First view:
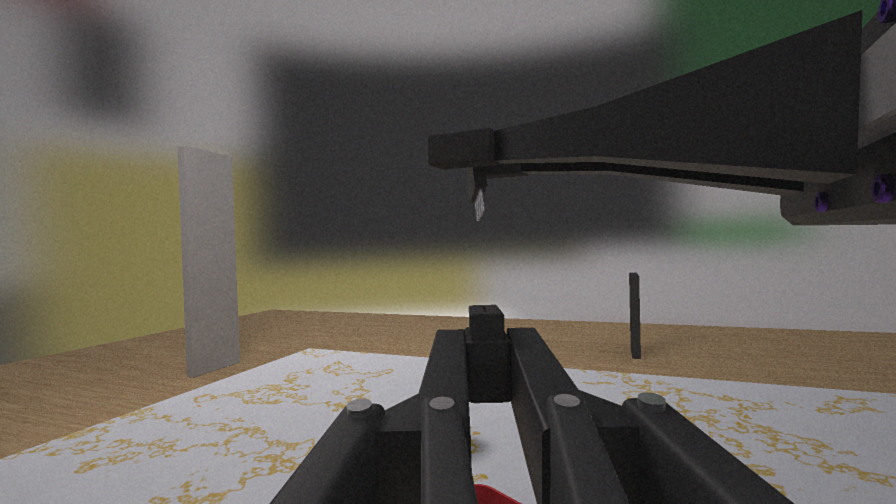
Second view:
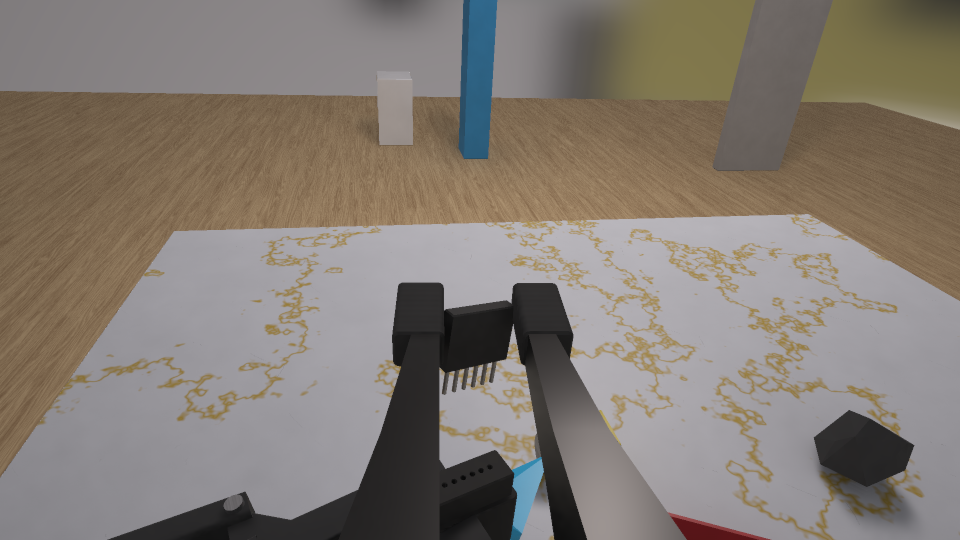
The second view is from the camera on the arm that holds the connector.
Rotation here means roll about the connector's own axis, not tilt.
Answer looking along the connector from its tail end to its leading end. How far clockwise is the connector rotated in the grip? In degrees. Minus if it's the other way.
-31

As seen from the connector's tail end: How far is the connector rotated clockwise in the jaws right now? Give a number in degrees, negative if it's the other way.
-31

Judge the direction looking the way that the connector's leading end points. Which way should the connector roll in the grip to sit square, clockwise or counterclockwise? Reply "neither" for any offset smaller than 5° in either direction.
clockwise

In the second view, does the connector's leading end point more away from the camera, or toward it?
away

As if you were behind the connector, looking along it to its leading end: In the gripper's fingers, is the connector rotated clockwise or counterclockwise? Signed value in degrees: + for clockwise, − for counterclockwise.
-31
